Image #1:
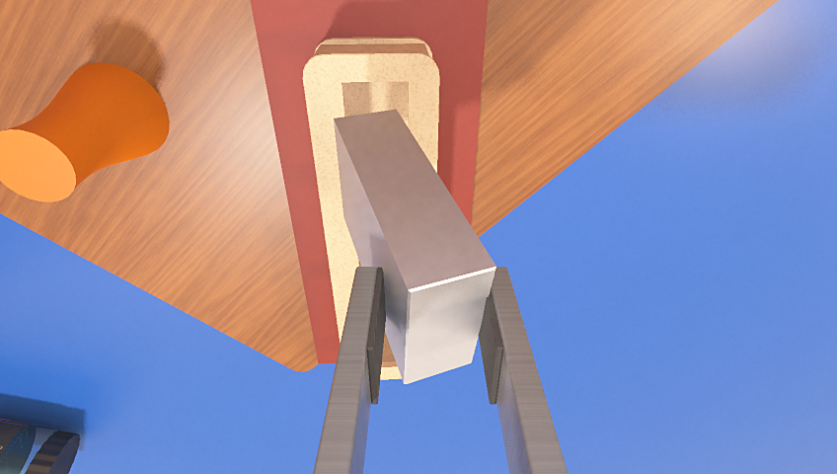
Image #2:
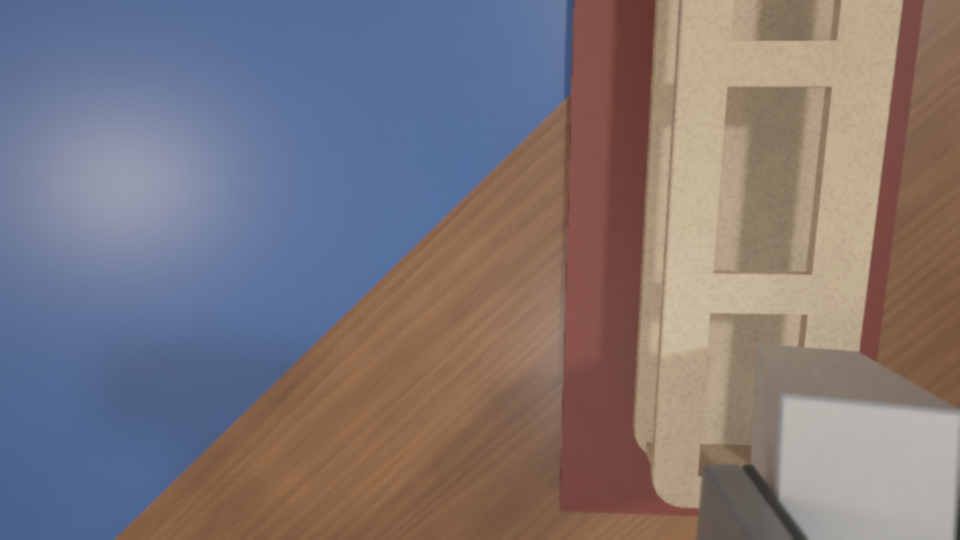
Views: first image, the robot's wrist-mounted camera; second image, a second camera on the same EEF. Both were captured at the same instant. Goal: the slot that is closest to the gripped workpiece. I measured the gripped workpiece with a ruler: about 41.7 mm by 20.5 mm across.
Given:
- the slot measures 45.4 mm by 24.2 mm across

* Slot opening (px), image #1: (377, 140)
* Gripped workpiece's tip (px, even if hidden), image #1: (367, 166)
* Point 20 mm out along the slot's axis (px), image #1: (377, 162)
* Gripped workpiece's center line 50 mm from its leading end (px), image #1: (416, 271)
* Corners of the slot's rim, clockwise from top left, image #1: (341, 82), (407, 81), (409, 191), (351, 192)
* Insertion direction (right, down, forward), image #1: [-0.06, -0.55, 0.83]
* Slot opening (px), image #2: (751, 397)
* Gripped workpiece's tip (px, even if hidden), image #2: (800, 439)
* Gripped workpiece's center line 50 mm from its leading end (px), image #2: (835, 512)
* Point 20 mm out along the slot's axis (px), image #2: (780, 431)
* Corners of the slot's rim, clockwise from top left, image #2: (710, 312), (807, 314), (790, 479), (697, 476)
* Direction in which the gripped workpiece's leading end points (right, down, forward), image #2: [0.35, 0.01, 0.94]
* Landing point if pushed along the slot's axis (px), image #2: (763, 398)
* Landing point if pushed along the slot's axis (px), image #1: (369, 141)
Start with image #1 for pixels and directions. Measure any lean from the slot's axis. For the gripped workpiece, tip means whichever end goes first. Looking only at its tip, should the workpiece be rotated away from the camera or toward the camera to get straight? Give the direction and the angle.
Away from the camera, 10.1°
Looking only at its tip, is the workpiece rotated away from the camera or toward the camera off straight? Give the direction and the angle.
Toward the camera, 10.1°
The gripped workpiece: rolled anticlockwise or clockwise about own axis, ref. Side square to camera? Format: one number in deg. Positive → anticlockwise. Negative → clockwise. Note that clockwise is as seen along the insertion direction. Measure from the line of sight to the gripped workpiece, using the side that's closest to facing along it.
-18.1
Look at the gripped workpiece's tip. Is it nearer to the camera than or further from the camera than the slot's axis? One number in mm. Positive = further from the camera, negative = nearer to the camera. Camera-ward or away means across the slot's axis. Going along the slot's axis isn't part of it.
+0.4
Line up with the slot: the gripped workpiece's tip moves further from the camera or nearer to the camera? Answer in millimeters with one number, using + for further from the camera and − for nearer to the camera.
-0.4
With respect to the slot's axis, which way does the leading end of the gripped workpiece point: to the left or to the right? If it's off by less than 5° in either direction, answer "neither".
Left
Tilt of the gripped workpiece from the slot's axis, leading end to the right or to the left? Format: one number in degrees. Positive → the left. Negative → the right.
+18.1
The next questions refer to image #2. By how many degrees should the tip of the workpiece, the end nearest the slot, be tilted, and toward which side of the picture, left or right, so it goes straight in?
16.8° to the left
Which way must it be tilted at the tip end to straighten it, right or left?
left
